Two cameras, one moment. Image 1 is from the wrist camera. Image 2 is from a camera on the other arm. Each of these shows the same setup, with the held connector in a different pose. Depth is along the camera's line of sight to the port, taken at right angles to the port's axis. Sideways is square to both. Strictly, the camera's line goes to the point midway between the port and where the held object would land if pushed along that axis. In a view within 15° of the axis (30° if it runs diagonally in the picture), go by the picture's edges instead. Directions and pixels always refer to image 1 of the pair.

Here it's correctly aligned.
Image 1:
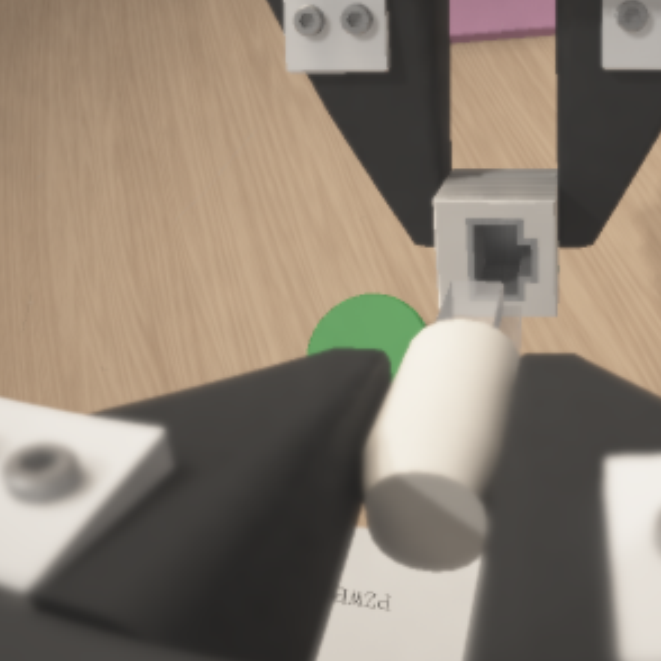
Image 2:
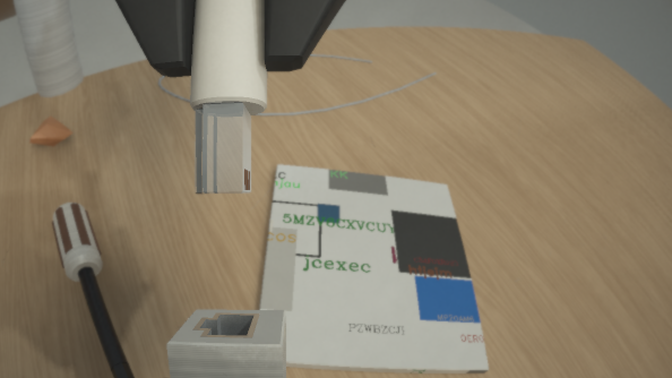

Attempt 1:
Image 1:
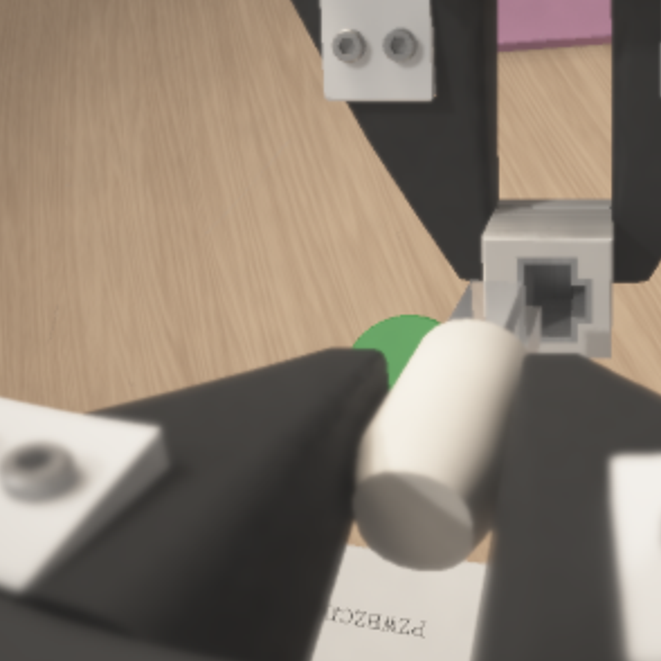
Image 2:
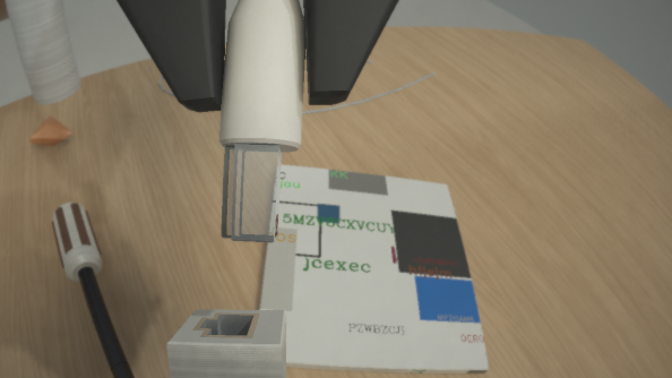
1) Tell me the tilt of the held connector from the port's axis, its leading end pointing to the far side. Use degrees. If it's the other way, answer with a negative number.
-0.8
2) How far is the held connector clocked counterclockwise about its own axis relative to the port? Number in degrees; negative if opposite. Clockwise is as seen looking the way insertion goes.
0.0
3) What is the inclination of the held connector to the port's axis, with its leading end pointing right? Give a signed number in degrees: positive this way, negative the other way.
2.7
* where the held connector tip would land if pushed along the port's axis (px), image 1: (512, 276)
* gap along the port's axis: 16.5 mm

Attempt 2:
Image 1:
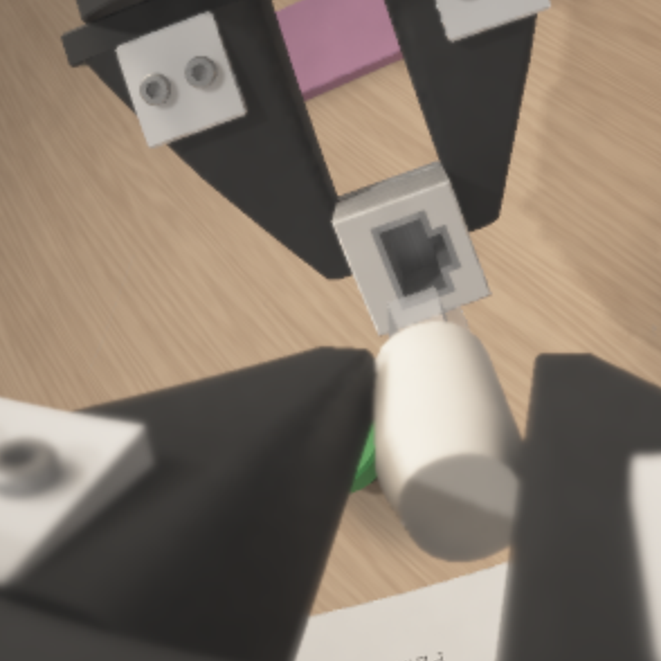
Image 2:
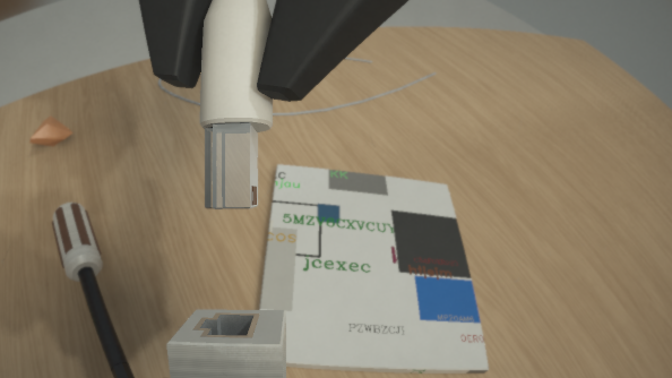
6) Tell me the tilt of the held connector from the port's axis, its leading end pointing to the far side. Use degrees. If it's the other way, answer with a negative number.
0.0
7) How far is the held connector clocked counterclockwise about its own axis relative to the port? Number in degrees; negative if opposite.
-0.6
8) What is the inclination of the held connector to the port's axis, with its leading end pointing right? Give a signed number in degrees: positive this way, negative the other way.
0.0
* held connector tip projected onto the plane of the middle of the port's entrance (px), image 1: (417, 286)
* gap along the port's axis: 21.3 mm

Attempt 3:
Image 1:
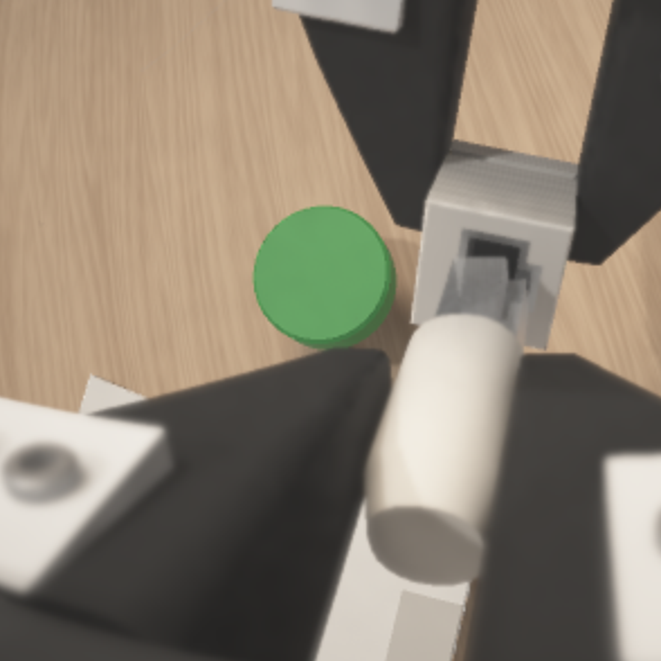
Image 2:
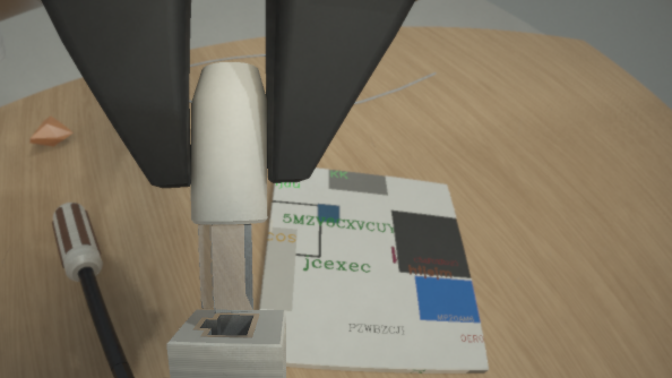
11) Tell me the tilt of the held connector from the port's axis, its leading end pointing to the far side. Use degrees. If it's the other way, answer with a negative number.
0.1
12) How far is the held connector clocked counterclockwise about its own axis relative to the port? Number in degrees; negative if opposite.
14.0
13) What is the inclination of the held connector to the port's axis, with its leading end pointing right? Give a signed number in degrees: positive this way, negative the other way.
0.1
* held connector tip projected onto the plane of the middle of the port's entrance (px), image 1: (488, 279)
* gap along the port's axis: 4.0 mm

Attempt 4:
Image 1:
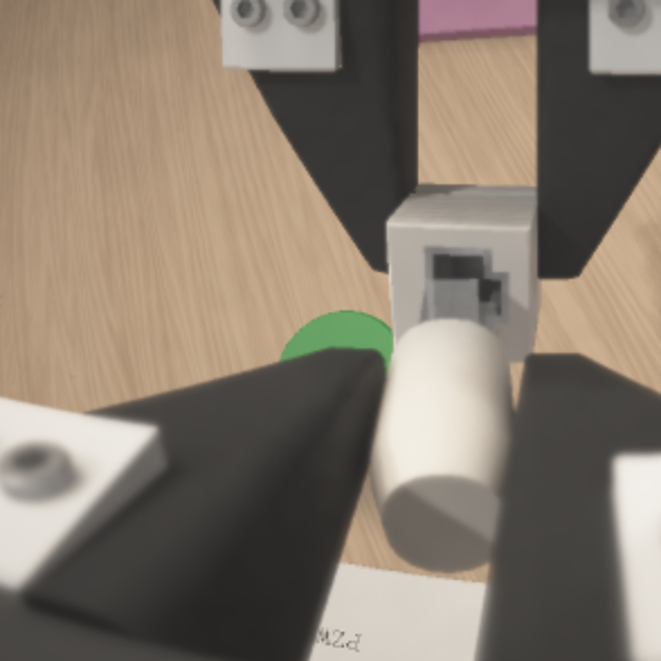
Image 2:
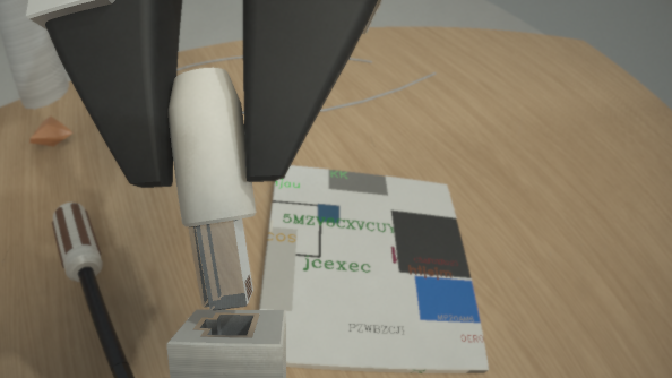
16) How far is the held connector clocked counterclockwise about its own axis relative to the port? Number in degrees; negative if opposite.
0.9
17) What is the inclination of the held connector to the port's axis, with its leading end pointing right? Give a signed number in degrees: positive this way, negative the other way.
-7.5
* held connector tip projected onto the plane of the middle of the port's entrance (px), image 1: (458, 308)
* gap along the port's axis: 4.1 mm
